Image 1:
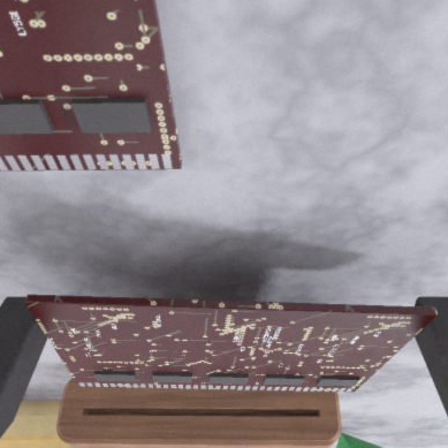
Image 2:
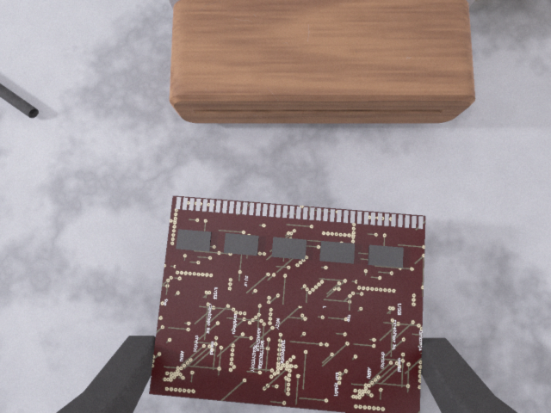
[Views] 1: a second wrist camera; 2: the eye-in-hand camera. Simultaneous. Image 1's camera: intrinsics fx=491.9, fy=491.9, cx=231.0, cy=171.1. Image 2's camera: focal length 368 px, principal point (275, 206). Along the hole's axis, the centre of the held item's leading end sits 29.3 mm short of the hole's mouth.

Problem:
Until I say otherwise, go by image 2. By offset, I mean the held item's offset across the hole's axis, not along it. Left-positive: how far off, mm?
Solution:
6.2 mm
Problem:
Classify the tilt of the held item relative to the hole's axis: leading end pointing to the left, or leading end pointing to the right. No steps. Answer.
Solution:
Right
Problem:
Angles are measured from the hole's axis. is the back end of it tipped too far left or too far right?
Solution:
left
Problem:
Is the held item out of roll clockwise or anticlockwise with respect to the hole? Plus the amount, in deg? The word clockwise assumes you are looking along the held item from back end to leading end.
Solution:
0°
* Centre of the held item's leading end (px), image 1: (218, 386)
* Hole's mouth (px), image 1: (201, 412)
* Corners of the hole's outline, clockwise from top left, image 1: (87, 407), (315, 409), (316, 416), (86, 414)
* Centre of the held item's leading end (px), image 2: (297, 205)
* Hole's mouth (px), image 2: (317, 111)
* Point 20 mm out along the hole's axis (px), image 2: (318, 174)
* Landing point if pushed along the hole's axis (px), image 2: (297, 112)
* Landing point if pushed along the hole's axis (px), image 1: (220, 410)
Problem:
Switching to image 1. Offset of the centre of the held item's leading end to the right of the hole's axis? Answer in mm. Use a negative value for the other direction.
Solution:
6.2
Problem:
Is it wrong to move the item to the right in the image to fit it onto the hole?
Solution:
Yes
